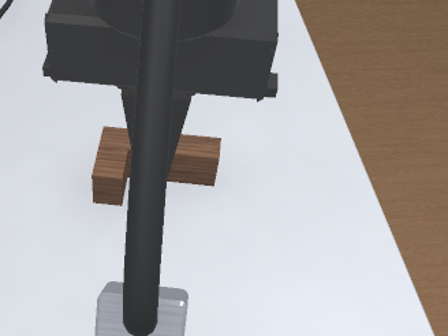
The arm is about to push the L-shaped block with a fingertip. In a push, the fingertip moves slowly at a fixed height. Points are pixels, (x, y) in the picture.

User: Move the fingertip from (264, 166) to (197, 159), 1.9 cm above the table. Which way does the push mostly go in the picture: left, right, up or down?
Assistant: left

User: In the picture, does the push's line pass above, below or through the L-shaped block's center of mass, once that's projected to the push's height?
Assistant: Through it

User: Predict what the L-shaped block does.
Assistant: It slides along with almost no turn.
